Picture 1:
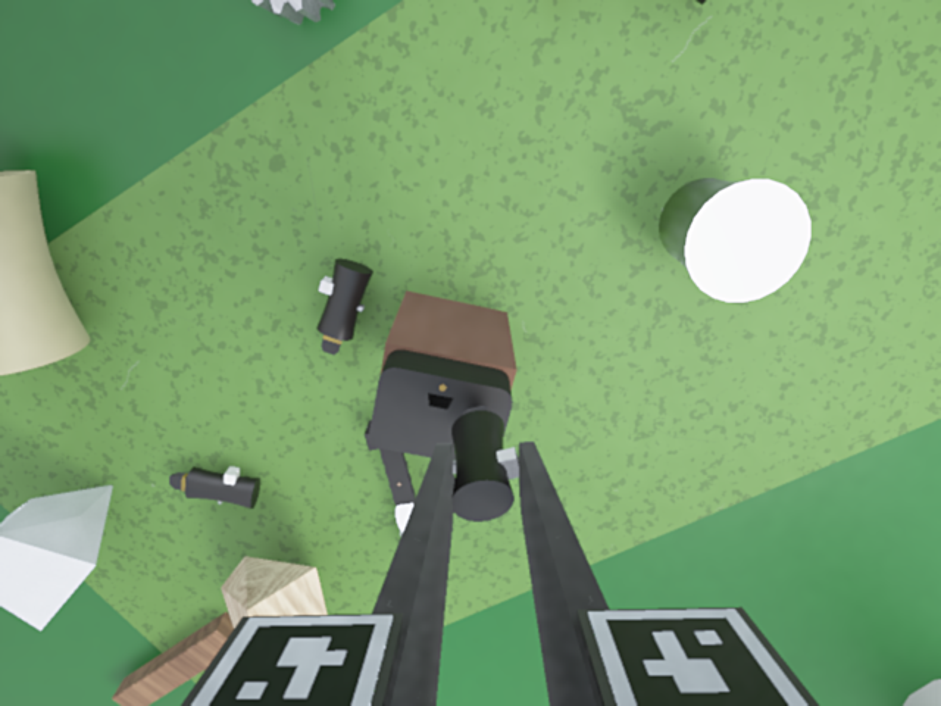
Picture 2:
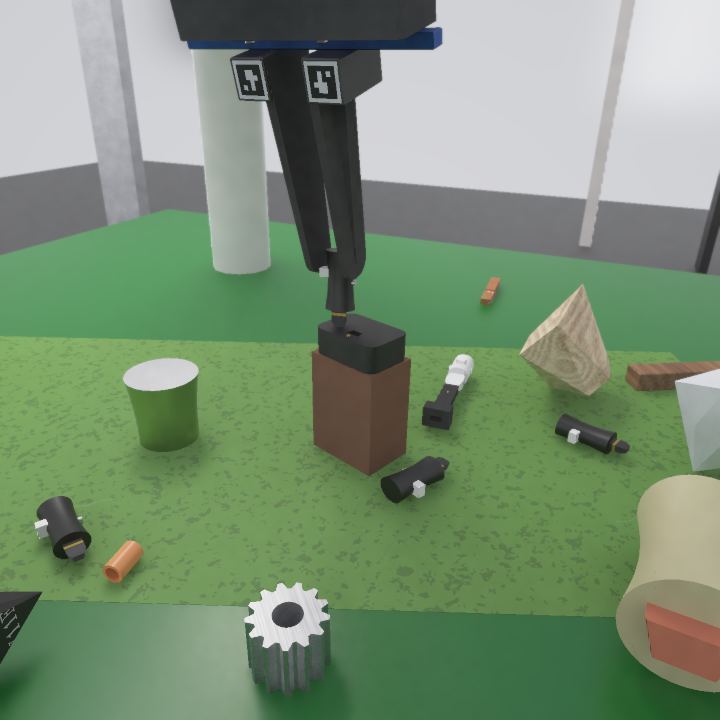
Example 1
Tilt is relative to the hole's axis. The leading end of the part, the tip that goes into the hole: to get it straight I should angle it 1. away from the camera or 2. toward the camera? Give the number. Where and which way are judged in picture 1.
1

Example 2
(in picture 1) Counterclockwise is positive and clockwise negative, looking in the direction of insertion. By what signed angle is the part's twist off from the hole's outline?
+29°

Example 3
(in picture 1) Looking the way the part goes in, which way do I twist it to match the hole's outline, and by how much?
Clockwise, 29°

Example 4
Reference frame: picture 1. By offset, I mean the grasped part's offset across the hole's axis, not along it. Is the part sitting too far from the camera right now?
Yes

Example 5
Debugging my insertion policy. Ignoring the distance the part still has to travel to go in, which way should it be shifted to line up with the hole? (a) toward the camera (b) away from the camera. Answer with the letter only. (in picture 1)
a

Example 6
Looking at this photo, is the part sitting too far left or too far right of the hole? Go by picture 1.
It's sitting too far right.

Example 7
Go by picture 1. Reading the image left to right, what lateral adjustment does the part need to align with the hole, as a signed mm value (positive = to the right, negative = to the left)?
-12 mm

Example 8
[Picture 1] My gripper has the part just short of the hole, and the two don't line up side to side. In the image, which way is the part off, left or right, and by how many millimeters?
Right, 12 mm

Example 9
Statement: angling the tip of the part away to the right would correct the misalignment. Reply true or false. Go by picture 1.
true

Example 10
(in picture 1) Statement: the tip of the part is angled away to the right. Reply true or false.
false
